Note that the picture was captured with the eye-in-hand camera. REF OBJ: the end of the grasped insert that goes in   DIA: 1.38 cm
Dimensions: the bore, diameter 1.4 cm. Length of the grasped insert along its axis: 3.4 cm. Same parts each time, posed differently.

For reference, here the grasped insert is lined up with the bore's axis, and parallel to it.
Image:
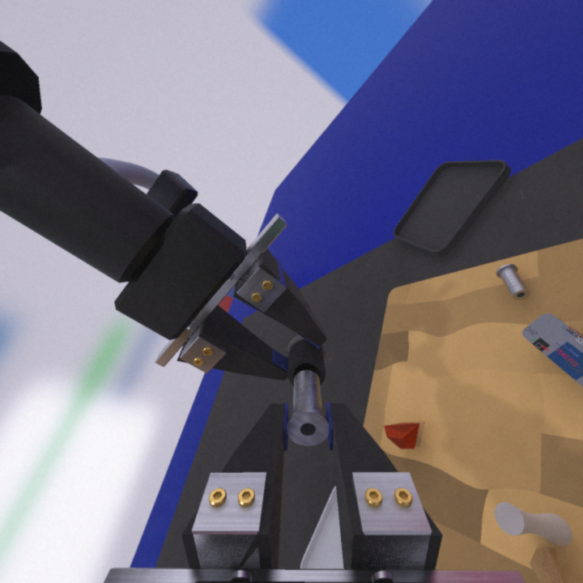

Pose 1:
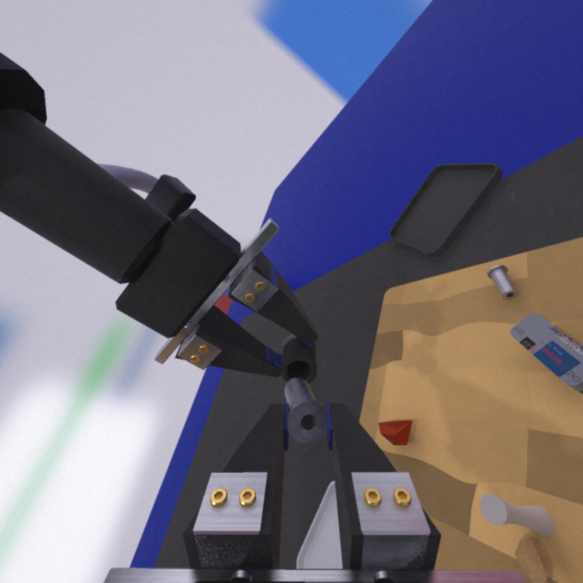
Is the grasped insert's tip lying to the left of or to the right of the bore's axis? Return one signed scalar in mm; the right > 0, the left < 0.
-0.7
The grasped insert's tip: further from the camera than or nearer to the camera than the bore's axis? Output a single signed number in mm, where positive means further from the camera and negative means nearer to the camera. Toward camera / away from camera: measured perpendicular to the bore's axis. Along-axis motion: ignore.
2.6
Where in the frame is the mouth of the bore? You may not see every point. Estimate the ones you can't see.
[298, 371]
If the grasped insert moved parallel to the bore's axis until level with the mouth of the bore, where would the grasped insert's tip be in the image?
[297, 375]
